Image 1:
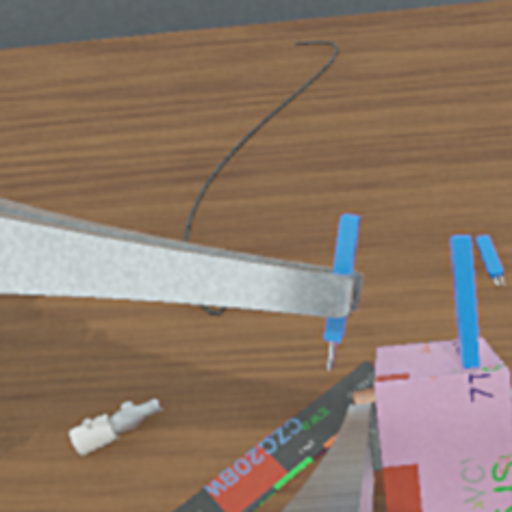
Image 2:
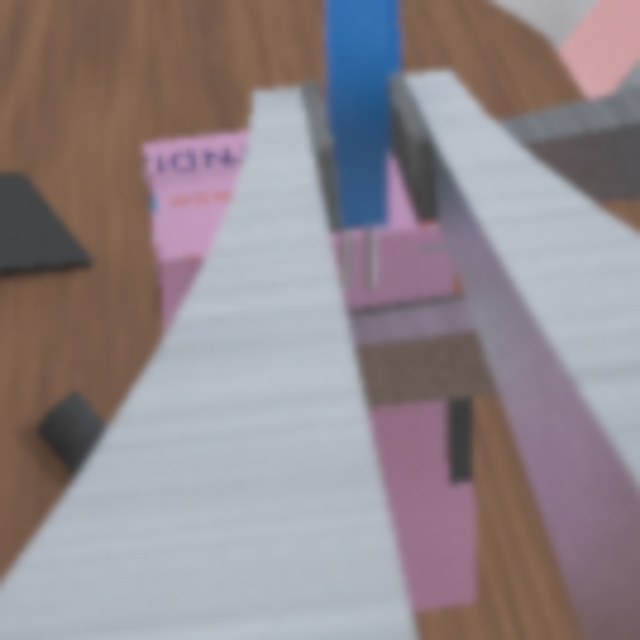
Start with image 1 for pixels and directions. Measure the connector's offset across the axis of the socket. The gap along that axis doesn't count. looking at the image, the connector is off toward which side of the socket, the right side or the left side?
the left side

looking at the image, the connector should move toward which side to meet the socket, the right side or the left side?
the right side

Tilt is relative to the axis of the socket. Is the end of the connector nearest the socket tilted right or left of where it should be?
left

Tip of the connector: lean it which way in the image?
Right

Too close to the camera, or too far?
Too close.

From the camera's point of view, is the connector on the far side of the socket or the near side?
The near side

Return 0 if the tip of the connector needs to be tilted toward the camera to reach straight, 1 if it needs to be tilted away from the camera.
0
